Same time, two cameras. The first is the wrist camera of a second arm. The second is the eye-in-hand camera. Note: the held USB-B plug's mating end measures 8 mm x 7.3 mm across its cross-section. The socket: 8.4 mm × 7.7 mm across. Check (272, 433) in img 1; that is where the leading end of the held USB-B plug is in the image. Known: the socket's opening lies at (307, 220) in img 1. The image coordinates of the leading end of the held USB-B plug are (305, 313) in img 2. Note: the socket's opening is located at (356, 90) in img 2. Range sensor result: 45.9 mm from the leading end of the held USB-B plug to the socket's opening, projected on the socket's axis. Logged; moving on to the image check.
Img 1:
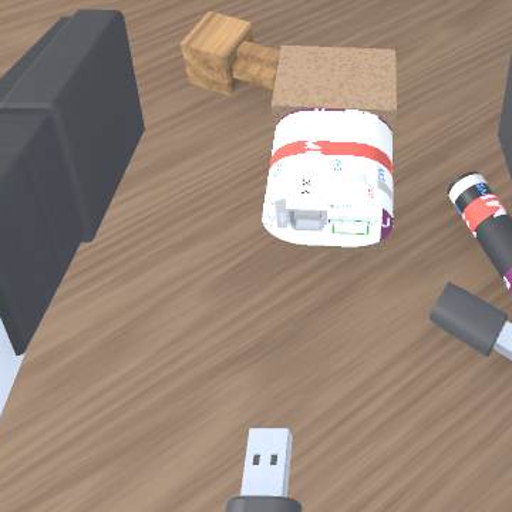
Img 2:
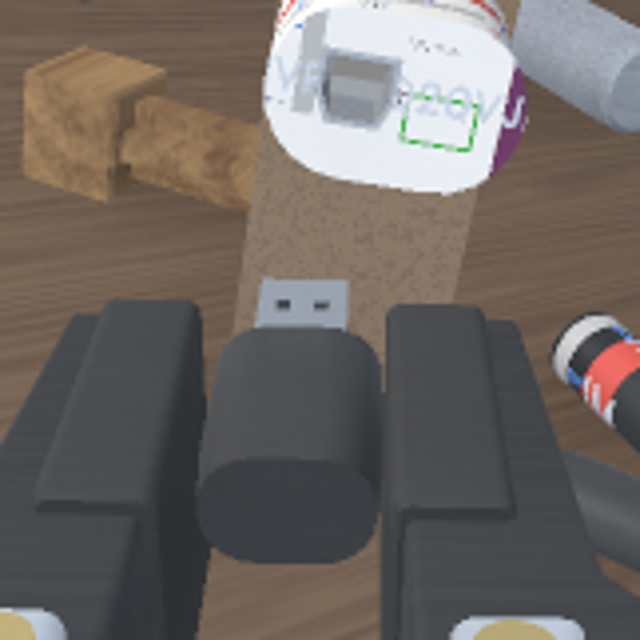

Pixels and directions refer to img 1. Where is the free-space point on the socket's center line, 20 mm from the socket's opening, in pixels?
(299, 296)

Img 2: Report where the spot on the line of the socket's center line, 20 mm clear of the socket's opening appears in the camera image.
(355, 146)

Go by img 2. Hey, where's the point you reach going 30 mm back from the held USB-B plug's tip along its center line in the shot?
(289, 493)

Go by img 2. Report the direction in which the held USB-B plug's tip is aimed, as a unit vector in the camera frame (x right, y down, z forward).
[0.01, -0.53, 0.85]

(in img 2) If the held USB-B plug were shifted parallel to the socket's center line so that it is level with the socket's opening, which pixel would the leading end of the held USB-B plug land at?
(319, 146)

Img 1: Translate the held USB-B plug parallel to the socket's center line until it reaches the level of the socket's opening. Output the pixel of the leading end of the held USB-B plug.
(294, 236)

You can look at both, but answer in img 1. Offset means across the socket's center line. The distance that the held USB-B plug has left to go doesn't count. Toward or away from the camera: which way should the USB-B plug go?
Toward the camera

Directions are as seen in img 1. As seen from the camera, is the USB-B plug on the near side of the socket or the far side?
far

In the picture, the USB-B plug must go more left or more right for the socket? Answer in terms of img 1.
More right

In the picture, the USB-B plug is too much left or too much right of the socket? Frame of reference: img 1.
Too much left
